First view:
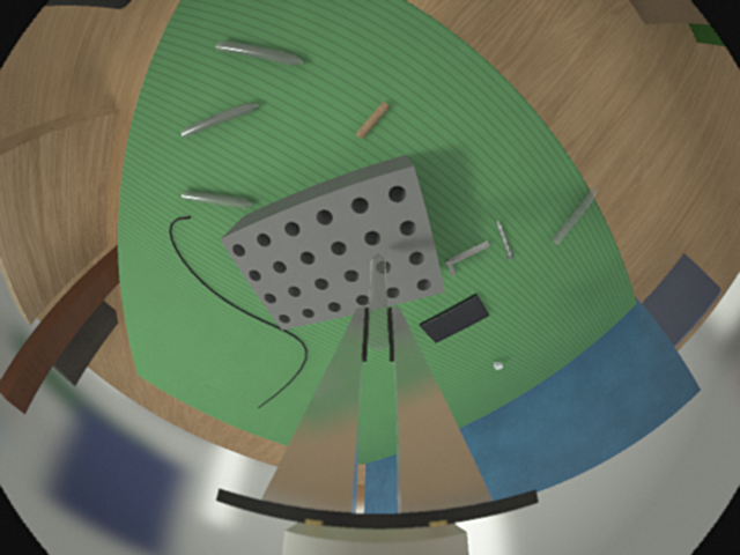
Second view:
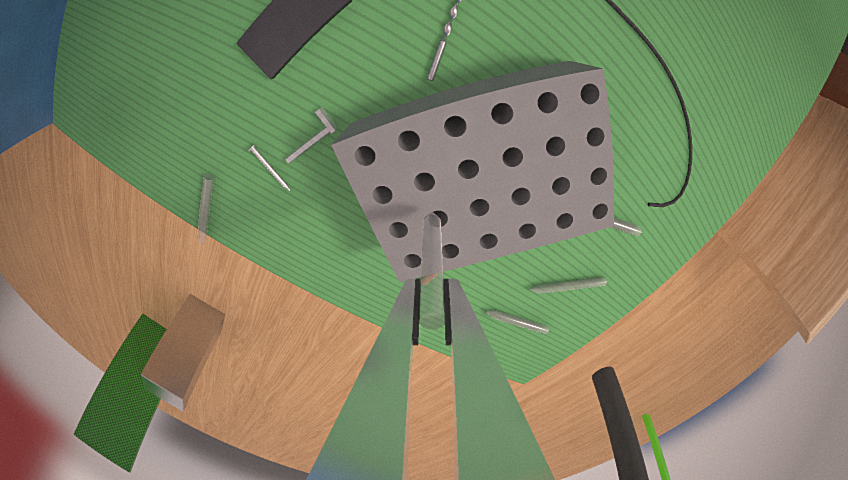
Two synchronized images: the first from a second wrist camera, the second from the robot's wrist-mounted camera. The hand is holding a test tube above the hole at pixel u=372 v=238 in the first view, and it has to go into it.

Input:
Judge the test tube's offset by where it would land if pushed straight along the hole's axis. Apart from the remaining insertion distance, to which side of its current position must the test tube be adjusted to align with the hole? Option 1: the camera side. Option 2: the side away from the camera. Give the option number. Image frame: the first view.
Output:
1
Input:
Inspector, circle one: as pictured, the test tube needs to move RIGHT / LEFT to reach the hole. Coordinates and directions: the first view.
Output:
Left
